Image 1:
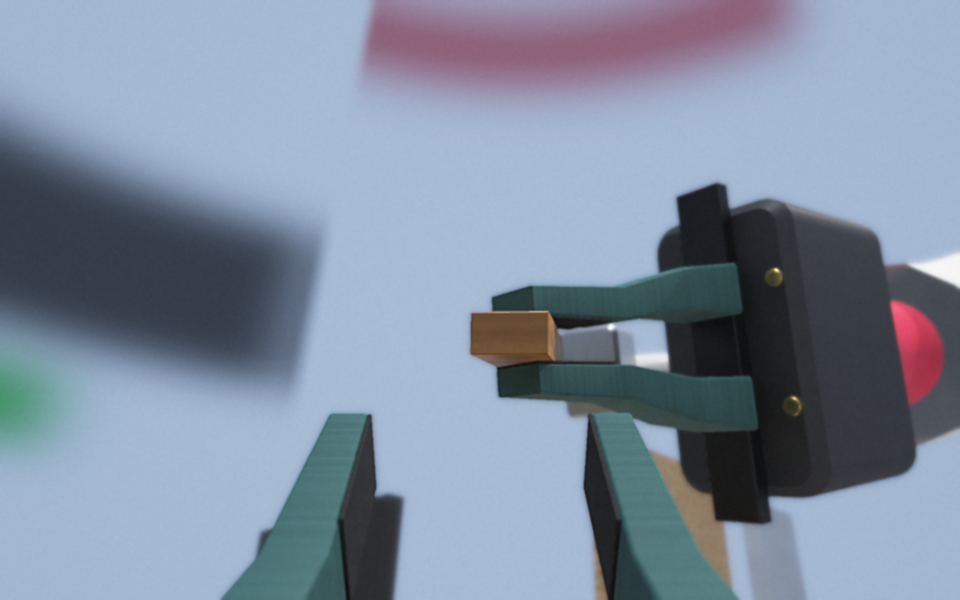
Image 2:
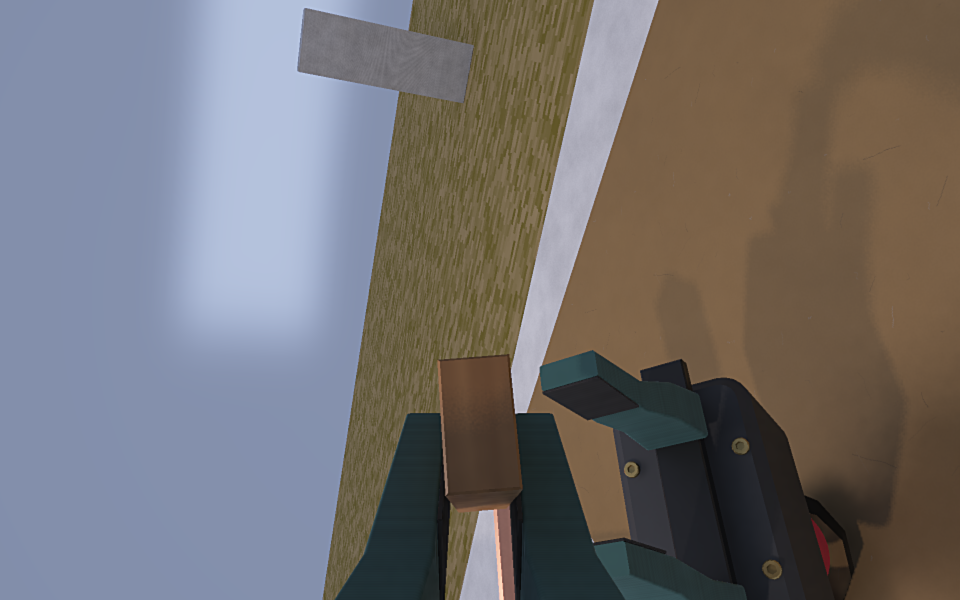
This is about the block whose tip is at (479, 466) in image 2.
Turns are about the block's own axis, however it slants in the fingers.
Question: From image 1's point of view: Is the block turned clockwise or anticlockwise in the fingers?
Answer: Clockwise

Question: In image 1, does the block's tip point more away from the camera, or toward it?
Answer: Toward
